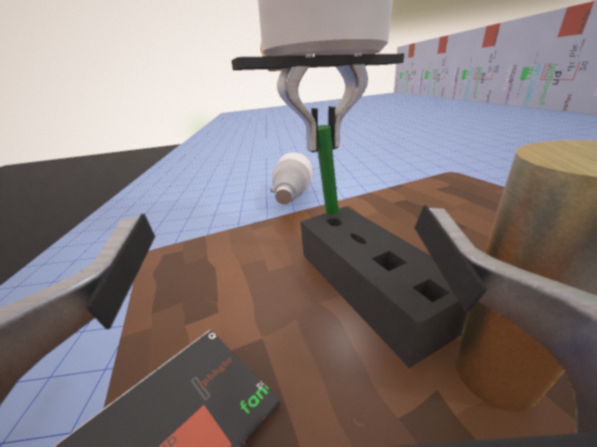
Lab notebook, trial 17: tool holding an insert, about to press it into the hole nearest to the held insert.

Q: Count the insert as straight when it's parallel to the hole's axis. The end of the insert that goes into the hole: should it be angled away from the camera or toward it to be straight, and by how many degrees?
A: Toward the camera, 3°
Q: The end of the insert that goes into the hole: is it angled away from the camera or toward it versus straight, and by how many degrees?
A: Away from the camera, 3°
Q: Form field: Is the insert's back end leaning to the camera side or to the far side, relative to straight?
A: The back end leans 3° to the camera side.
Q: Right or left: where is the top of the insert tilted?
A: left
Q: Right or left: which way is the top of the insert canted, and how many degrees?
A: Left, 4 degrees
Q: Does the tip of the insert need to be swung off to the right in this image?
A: No.
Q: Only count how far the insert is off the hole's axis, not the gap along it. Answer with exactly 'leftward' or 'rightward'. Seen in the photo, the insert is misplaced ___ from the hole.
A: leftward
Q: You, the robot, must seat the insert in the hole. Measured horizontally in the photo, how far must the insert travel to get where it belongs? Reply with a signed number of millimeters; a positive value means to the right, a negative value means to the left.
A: +1.5 mm
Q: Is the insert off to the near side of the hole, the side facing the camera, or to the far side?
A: far
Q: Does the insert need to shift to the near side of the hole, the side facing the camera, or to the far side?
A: near
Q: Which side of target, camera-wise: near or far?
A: Far.
